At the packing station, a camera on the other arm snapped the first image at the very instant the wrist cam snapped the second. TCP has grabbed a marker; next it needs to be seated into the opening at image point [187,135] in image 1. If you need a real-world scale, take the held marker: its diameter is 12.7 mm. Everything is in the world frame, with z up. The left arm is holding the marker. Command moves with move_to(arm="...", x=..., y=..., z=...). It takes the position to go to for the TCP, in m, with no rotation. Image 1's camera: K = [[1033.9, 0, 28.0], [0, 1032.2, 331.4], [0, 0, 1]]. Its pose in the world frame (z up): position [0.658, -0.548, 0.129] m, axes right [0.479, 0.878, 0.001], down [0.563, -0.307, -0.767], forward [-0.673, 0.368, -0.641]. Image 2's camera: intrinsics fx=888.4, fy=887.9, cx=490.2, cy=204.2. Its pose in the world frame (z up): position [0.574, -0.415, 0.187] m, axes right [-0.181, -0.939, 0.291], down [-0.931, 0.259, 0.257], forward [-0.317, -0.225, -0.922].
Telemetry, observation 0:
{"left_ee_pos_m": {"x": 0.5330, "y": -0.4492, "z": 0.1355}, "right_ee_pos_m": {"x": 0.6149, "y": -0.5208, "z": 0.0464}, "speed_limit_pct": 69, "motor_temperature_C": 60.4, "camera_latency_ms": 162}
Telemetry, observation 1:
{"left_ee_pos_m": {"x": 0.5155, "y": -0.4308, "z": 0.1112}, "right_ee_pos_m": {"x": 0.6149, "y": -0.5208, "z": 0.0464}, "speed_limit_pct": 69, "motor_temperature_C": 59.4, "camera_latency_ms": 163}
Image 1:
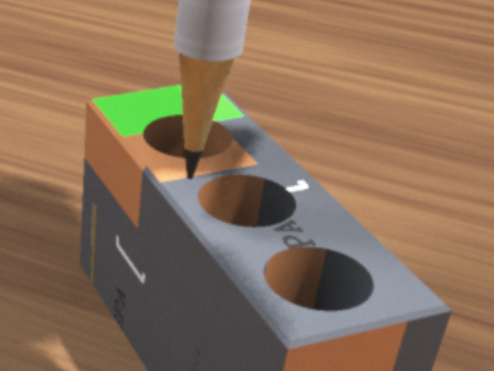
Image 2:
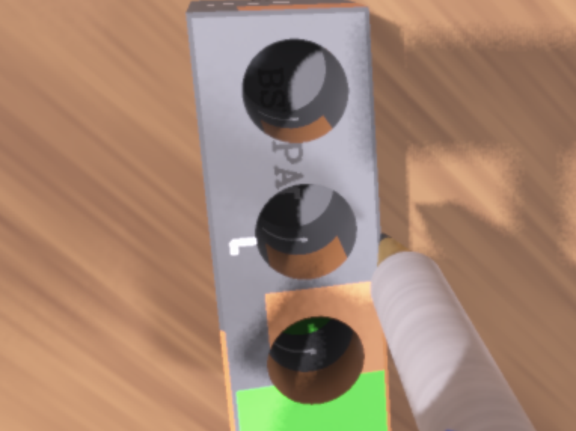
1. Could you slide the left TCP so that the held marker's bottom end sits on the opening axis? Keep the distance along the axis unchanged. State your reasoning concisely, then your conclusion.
Now at {"x": 0.5155, "y": -0.4308, "z": 0.1112}
Move by {"x": -0.0262, "y": 0.0190, "z": 0.0000}
x: 0.5155 - 0.0262 = 0.4893
y: -0.4308 + 0.0190 = -0.4118
z: 0.1112 + 0.0000 = 0.1112
So: move_to(arm="left", x=0.4893, y=-0.4118, z=0.1112)
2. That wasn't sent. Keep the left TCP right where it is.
move_to(arm="left", x=0.5155, y=-0.4308, z=0.1112)
